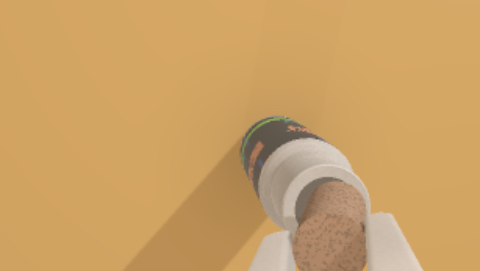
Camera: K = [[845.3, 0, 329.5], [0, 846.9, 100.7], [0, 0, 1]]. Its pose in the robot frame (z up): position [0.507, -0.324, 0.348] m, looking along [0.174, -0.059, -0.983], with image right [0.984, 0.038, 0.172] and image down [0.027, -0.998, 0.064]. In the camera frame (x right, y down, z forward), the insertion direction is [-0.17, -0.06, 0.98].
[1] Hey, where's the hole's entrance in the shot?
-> (326, 209)

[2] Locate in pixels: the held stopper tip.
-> (336, 209)

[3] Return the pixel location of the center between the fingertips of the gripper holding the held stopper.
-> (329, 233)

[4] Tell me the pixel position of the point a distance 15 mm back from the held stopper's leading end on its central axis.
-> (333, 229)

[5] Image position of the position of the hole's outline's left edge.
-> (294, 210)

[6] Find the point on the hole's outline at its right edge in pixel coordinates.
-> (358, 207)

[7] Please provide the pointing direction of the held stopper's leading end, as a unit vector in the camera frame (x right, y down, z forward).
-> [0.06, -0.19, 0.98]

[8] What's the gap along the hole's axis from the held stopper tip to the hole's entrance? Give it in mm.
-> Unclear when looking along the axis: probably 1 to 25 mm. A look from the side would settle it.

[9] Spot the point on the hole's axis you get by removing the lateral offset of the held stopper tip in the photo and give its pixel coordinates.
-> (331, 213)

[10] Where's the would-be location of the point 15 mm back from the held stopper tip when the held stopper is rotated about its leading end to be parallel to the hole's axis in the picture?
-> (347, 221)

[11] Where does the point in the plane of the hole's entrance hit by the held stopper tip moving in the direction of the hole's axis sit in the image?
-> (332, 204)

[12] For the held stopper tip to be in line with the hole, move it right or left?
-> left

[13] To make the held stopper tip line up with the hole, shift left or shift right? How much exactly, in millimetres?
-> left, 1.4 mm

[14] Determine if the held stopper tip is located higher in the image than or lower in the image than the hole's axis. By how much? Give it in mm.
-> higher, 1.1 mm

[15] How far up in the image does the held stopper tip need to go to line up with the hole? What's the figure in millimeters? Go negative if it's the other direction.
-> -1.1

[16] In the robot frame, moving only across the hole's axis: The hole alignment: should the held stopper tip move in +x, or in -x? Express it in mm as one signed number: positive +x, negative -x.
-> -1.4

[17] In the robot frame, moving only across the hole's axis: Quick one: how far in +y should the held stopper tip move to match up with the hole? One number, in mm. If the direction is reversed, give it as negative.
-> -1.1

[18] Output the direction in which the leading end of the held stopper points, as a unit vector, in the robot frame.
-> [0.22, 0.14, -0.97]

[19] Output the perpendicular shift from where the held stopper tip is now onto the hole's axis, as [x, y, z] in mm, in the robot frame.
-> [-1.4, -1.1, 0.0]

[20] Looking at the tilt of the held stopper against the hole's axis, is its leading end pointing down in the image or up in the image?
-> up

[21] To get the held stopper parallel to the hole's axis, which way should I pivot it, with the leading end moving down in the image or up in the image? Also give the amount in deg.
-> down, 7°

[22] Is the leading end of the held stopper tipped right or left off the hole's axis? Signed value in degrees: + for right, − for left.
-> +13

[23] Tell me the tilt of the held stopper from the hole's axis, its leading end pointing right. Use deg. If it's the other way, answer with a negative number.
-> +13
